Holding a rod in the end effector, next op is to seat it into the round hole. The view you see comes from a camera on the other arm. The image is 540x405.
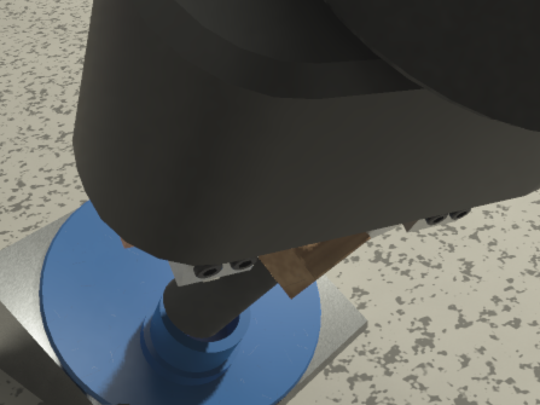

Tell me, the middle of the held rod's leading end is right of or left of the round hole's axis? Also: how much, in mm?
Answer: Left, 3.7 mm
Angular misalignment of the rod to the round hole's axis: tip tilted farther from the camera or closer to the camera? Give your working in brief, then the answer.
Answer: Tip at (193, 307)
10 mm back along its center line: (212, 290)
If it were straight, that would be at (201, 292)
The difference has a component of 8.0 px farther from the camera
At about 3.1 px/mm, that's 8.0 / 3.1 = 2.6 mm
Its tail end leans asin(2.6 / 10) = 15° that way, so its tip points closer to the camera
Answer: Closer
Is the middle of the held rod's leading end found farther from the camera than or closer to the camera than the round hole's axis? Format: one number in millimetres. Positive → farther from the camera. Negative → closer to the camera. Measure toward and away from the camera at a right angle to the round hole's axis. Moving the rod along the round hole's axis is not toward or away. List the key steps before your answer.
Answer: Tip at (193, 307), round hole at (206, 310)
Gap along the axis ≈ 7.4 mm
Pushed straight in, it lands at (188, 317)
Its miss has a component of 15.2 px closer to the camera
Scale that way ≈ 2.96 px/mm
Offset = 15.2 / 2.96 = 5.1 mm
Answer: -5.1
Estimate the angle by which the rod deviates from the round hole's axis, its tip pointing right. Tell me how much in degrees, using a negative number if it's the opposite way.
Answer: -14
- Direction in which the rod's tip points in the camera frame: [-0.67, 0.50, 0.55]
